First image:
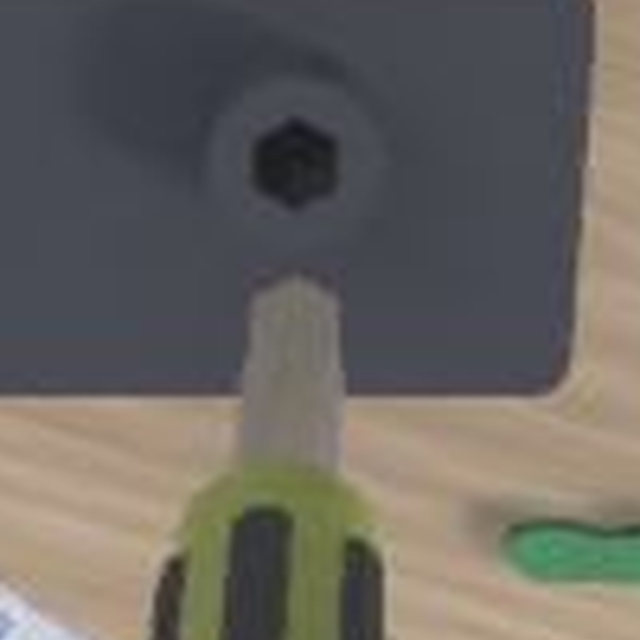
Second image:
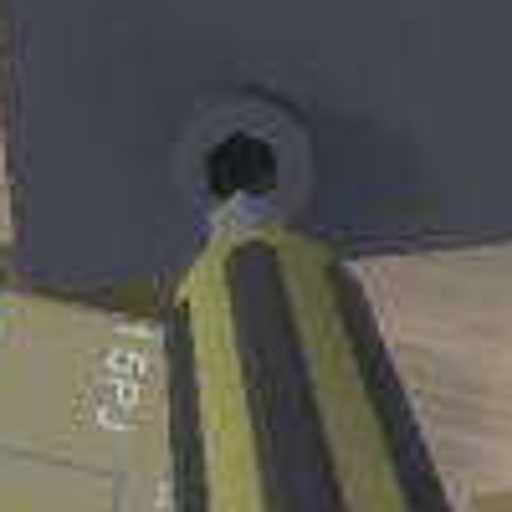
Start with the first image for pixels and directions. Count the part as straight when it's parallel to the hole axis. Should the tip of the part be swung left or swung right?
It should be swung left.
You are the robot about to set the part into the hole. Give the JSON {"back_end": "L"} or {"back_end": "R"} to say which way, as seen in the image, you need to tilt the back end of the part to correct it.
{"back_end": "R"}
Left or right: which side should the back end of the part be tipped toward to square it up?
Right
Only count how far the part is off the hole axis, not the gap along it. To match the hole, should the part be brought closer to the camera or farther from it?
Closer
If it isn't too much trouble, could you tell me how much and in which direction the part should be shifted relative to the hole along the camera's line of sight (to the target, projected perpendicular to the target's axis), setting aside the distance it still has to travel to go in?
1.8 mm toward the camera
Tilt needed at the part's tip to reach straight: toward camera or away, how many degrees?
Away, 4°
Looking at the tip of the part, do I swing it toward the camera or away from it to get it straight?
Away
